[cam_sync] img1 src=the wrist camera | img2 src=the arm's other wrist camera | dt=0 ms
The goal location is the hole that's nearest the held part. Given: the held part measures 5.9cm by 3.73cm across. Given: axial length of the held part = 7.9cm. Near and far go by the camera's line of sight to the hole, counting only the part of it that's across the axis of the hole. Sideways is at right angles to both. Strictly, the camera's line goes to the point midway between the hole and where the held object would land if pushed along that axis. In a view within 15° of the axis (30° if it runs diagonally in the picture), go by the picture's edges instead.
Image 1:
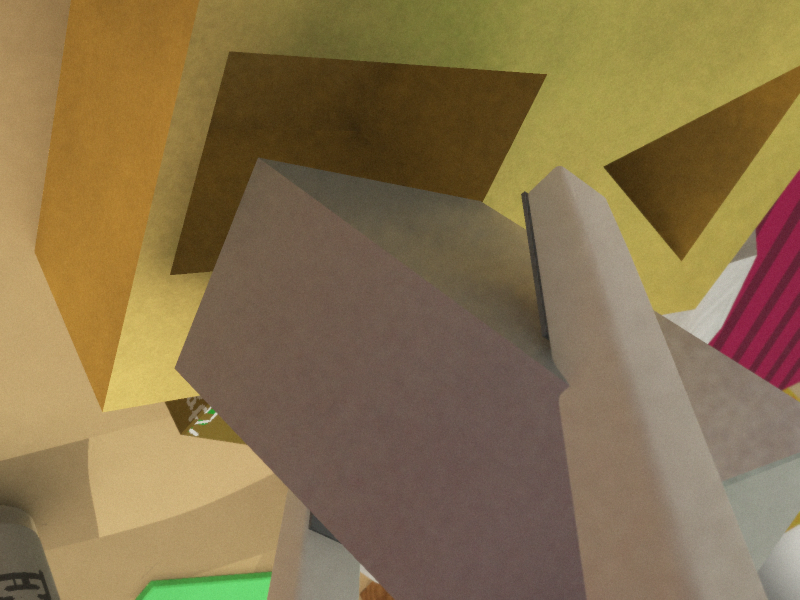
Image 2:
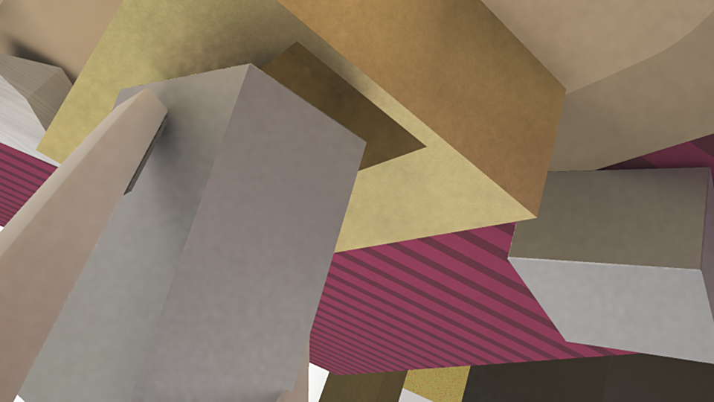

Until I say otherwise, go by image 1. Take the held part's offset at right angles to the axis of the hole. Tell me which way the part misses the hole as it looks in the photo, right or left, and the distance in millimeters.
Left, 14.5 millimeters
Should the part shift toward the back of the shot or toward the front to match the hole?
Toward the front
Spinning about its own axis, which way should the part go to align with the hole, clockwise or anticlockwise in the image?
It should go anticlockwise.
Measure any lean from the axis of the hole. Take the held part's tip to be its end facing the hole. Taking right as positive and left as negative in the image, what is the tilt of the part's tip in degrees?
-13°
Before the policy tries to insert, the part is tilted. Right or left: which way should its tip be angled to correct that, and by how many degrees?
Right, 13 degrees
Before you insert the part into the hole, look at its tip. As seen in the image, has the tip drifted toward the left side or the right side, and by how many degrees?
The left side, 13 degrees
